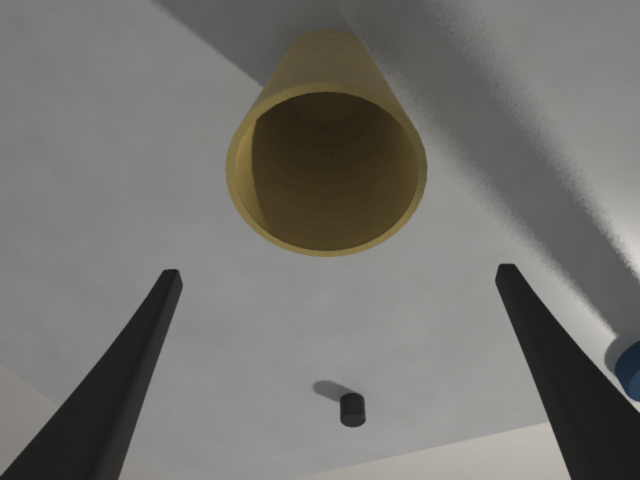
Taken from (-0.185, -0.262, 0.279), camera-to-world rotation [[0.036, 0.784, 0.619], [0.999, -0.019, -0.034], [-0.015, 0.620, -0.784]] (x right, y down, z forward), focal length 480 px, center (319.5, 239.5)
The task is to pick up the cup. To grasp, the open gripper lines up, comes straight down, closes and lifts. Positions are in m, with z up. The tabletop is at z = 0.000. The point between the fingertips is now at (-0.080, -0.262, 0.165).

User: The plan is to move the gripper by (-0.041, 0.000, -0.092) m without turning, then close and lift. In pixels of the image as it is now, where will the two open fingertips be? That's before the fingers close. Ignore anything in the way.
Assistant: (213, 57) and (454, 50)

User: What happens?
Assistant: It slips out as the fingers close.

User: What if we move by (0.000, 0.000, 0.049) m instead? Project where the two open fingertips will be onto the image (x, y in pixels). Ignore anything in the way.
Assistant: (132, 415) and (553, 412)

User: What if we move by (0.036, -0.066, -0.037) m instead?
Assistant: (70, 283) and (301, 279)

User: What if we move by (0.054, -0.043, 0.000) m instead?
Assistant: (104, 379) and (359, 377)

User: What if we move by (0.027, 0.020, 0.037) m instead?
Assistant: (236, 428) and (583, 426)

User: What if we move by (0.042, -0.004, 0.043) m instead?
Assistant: (162, 473) and (493, 472)

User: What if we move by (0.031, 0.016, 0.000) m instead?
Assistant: (243, 341) and (525, 338)

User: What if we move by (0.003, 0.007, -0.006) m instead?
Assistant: (209, 271) and (512, 266)

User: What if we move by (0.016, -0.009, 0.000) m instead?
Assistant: (165, 312) and (460, 308)
